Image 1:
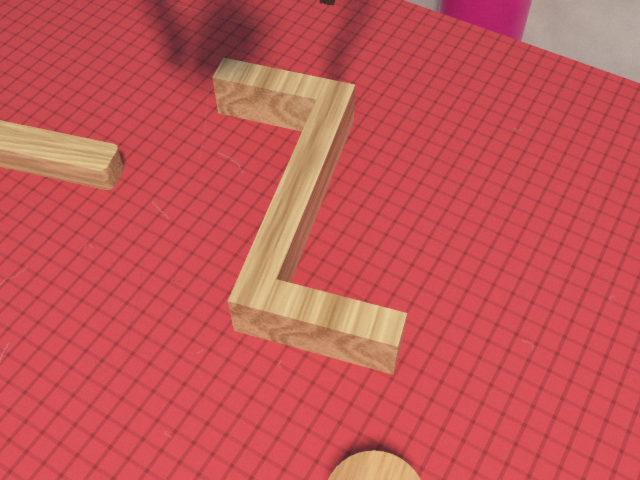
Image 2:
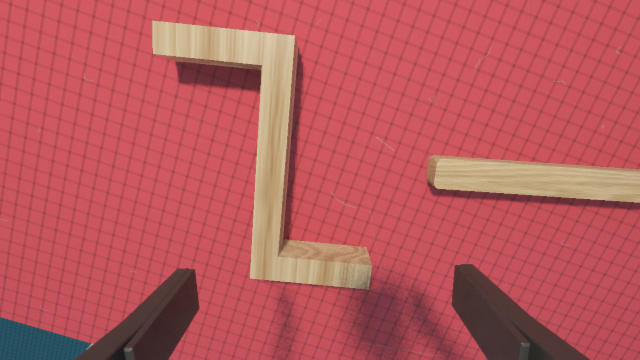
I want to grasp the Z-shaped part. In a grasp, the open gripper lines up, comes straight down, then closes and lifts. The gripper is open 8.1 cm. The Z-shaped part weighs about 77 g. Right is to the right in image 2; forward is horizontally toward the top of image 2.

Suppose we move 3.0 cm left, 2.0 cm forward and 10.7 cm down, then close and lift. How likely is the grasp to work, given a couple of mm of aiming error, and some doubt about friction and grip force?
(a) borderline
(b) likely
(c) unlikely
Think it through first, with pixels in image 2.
Open fingertips: [211, 167] and [339, 164]
Their height above the table: 1.7 cm
Way in: clear.
The fingers overlap it by 1.1 cm from their tips.
Width at the pads: 1.8 cm
Once gripped, the pads press on it head-on.
Weight: about 77 g
Center of mass: [273, 163], 0.2 cm horizontally from the middle of where it's gripped
The pads can hold that.
Answer: b

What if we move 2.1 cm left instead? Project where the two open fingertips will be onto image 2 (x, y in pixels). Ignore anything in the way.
[131, 288] and [385, 284]

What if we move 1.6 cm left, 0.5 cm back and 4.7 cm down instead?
[202, 241] and [375, 238]
